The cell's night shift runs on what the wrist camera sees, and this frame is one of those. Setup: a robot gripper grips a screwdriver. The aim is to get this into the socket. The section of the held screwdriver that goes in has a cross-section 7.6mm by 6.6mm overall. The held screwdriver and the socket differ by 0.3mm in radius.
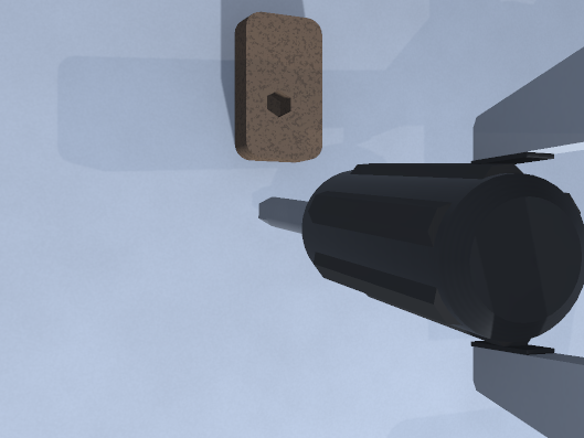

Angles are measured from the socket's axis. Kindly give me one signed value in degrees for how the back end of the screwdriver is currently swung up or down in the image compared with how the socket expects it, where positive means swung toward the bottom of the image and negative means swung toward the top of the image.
+3°

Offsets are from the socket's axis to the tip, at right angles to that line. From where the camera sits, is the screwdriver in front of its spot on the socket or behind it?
in front

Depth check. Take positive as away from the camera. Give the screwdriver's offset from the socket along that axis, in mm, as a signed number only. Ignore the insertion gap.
-24

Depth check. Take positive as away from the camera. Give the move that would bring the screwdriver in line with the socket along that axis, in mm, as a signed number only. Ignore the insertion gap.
+24

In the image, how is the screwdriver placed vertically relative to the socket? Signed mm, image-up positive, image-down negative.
-28 mm

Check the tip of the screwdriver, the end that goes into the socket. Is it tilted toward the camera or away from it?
Away from it

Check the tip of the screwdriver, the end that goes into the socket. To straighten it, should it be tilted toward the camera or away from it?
Toward the camera

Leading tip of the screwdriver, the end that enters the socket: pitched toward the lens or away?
Away
